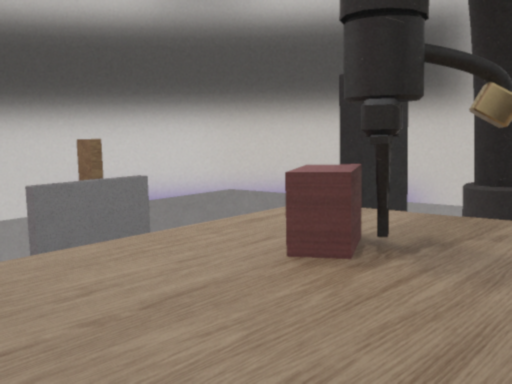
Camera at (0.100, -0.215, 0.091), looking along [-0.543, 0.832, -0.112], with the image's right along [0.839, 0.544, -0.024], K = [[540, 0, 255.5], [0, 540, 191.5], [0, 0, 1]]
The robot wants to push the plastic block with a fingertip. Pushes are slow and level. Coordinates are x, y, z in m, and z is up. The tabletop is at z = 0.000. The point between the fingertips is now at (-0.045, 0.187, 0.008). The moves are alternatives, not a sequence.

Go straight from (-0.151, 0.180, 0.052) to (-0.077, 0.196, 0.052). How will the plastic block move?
It slides, and turns clockwise by about 40° (seen from above).

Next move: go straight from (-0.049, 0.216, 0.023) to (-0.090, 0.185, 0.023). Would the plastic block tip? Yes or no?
No

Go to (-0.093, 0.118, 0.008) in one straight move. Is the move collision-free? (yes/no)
no

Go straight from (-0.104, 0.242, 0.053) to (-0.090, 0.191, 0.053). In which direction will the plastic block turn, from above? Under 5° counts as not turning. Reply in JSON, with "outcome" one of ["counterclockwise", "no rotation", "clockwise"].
{"outcome": "no rotation"}

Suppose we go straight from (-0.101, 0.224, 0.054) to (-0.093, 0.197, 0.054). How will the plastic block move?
It slides along with almost no turn.

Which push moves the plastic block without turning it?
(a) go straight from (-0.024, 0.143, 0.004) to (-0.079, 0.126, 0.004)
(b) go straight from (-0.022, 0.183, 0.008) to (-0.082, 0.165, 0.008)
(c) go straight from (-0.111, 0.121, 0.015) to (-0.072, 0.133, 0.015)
(b)

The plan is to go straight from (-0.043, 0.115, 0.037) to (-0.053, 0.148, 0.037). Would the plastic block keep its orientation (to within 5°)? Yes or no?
No

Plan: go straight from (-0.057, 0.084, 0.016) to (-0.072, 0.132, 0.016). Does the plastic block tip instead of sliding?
No.

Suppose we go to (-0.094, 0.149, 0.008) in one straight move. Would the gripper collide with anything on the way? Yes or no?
Yes

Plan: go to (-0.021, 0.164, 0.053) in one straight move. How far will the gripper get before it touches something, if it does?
All the way
